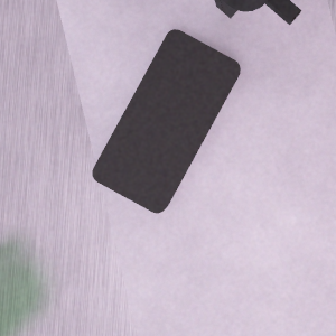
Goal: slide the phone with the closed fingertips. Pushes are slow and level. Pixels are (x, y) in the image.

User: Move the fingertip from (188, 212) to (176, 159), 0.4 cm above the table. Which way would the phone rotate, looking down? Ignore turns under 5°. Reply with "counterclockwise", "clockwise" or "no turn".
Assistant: clockwise
